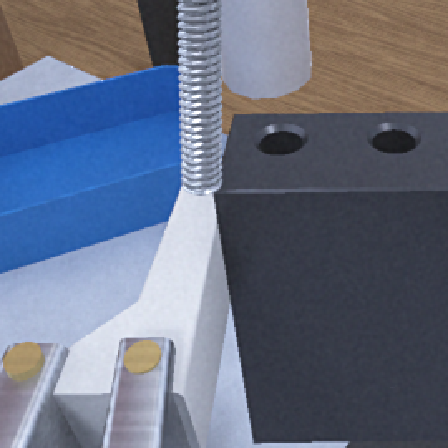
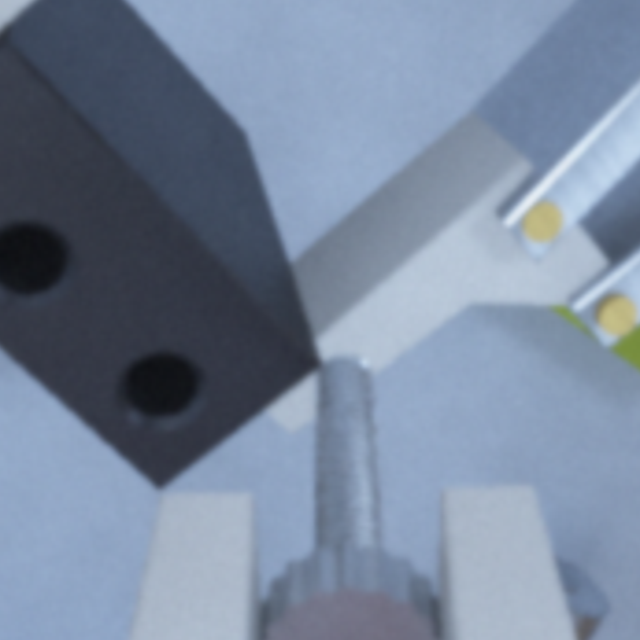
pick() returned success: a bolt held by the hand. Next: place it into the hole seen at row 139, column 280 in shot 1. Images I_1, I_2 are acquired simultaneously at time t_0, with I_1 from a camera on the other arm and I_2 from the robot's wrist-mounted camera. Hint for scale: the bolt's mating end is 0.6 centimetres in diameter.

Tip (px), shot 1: [201, 185]
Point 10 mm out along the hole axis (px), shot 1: [276, 88]
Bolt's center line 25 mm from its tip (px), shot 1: [200, 26]
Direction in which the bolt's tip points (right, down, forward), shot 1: [-0.09, 0.90, 0.43]
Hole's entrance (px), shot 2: [162, 391]
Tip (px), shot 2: [344, 377]
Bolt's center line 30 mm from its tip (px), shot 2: [348, 558]
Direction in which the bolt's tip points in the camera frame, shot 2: [-0.02, -0.49, 0.87]
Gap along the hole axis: 2.2 mm
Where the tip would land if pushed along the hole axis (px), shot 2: [341, 367]
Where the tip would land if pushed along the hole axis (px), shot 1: [203, 197]
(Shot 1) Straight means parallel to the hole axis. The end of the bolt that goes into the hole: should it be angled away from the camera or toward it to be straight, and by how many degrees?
Away from the camera, 6°
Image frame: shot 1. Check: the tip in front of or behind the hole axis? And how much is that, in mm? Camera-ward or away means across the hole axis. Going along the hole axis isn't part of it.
In front, 12.6 mm
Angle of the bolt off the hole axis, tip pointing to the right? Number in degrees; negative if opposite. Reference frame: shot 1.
-7
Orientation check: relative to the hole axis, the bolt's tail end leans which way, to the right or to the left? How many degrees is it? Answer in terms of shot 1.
Right, 7°
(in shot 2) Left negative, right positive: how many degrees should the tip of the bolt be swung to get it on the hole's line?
-9°
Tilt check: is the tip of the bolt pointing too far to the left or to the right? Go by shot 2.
right
